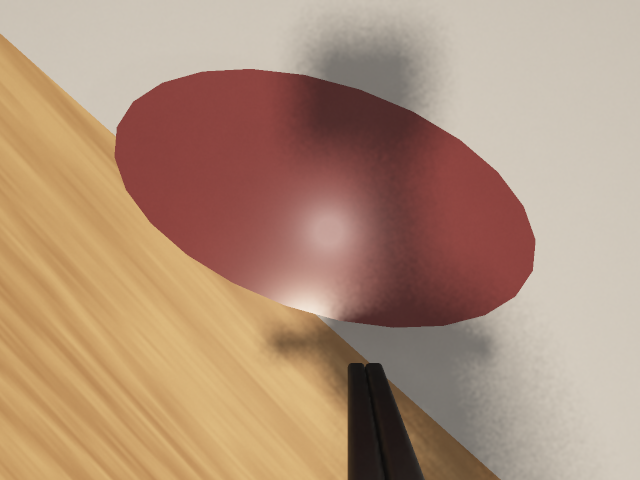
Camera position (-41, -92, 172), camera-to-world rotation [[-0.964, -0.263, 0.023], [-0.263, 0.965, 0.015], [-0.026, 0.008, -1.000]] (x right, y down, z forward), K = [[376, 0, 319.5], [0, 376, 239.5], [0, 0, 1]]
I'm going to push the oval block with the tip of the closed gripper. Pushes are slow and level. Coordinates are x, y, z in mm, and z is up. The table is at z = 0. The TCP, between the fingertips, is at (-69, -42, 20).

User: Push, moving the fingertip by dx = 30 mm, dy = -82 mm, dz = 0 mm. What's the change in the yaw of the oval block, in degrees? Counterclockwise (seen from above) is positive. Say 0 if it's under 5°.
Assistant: 21
